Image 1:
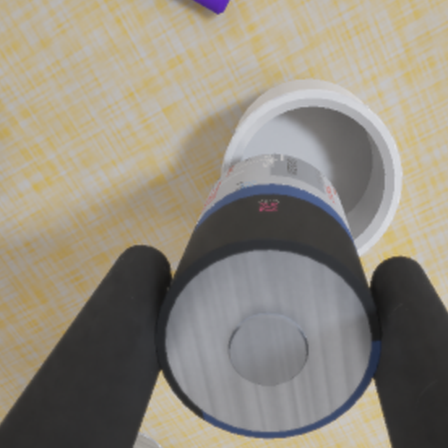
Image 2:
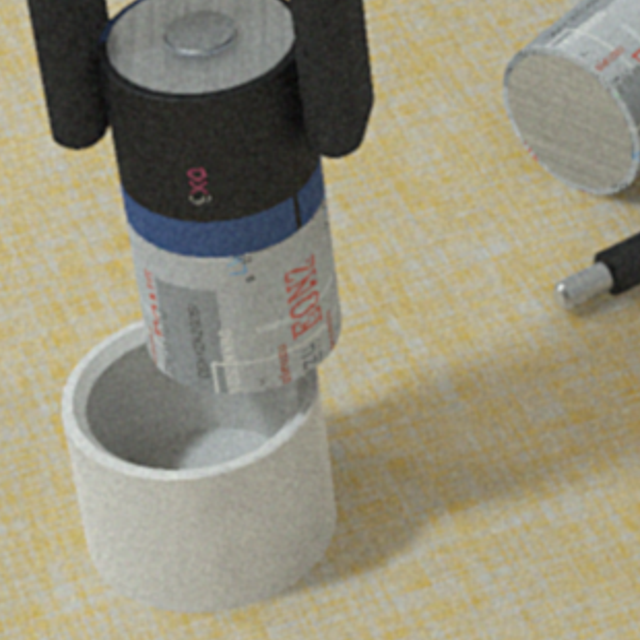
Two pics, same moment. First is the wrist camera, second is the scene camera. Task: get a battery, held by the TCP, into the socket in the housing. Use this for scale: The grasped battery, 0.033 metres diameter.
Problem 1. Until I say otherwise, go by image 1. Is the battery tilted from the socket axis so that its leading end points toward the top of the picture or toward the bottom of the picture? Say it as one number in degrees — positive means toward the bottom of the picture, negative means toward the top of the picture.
0

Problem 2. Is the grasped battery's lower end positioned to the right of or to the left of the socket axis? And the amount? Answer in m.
Left, 0.0090 m

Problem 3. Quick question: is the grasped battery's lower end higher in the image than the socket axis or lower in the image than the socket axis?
Lower

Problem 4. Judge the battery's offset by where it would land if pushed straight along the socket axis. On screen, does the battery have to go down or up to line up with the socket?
Up
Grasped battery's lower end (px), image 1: [273, 225]
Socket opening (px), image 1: [311, 186]
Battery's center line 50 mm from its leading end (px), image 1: [269, 315]
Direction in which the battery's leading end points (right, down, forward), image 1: [0.00, -0.45, 0.89]
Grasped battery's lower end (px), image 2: [244, 331]
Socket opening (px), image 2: [190, 390]
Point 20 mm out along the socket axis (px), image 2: [175, 299]
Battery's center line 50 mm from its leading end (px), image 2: [209, 93]
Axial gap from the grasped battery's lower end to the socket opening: 0.0069 m
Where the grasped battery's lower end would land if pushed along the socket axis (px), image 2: [249, 361]
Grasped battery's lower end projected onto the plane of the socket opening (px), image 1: [273, 217]
